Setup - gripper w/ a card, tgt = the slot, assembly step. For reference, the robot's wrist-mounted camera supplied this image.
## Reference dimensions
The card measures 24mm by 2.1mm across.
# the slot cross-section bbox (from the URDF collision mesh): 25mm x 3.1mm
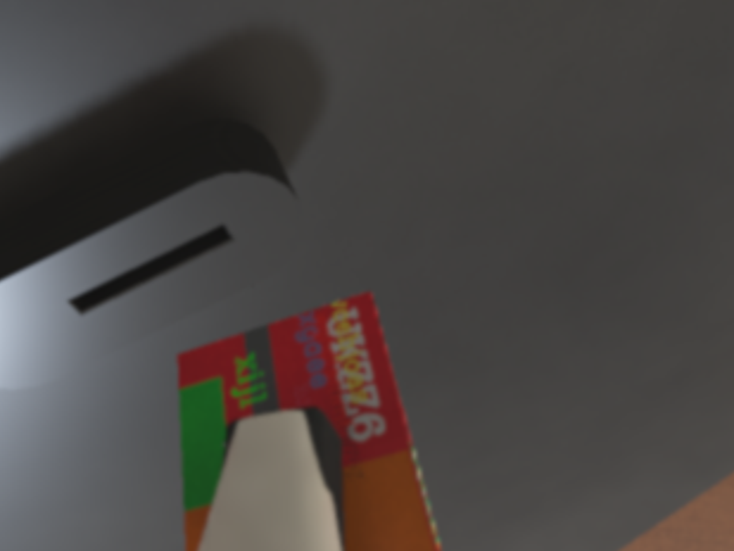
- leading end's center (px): (273, 326)
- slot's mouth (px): (150, 270)
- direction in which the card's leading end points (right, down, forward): [-0.13, -0.77, 0.62]
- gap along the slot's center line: 23.0 mm
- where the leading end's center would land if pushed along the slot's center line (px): (233, 208)

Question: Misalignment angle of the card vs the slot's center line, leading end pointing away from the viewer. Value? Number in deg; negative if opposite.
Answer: -6.0

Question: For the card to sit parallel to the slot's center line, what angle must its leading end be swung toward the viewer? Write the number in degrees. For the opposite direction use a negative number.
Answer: -6.0

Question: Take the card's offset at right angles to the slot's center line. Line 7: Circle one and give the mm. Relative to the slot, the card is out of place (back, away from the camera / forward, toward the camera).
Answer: Forward, toward the camera, 7.4 mm

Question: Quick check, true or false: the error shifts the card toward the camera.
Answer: True

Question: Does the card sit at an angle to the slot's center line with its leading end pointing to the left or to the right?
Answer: right

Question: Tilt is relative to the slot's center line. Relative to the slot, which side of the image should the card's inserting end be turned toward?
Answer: Left
